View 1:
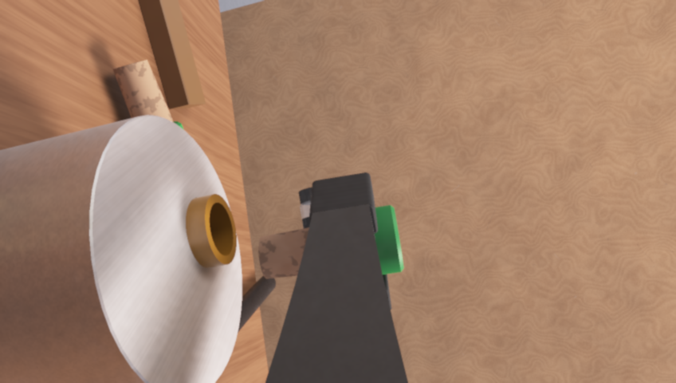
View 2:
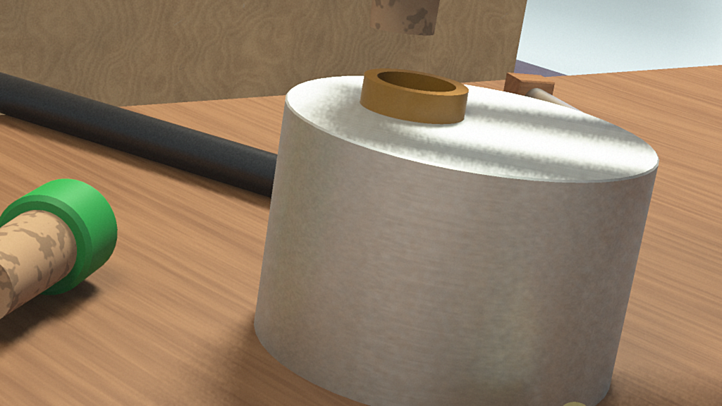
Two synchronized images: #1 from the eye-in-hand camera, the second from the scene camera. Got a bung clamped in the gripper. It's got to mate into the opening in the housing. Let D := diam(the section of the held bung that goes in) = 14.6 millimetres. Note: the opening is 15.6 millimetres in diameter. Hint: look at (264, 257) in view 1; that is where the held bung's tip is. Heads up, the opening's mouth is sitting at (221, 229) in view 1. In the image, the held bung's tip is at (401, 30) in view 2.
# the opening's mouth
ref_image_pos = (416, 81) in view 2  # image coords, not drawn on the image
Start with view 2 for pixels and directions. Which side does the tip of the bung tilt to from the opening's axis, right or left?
right

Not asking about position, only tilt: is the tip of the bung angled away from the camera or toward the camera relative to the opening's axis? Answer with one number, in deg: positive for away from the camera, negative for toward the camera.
-4

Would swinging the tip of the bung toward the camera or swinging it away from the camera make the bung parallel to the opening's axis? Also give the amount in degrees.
away, 4°

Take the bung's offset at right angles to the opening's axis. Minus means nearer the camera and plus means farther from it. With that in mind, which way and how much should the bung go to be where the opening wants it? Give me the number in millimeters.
-16.1 mm

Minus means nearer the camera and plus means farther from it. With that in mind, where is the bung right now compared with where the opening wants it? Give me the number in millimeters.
+16.1 mm
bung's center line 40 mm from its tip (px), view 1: (392, 238)
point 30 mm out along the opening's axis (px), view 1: (322, 209)
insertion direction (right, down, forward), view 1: [-0.97, 0.20, 0.15]
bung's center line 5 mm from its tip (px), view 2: (405, 5)
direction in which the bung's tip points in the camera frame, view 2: [-0.13, 0.97, 0.22]
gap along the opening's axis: 6.7 mm
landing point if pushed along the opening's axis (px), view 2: (396, 62)
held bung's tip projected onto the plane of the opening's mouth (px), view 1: (244, 261)

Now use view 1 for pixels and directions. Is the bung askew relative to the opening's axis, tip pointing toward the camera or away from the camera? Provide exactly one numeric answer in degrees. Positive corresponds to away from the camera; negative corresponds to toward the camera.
-3

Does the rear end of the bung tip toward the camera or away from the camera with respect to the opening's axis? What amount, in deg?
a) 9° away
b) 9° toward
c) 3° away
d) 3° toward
c

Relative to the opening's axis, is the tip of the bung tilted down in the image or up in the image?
up
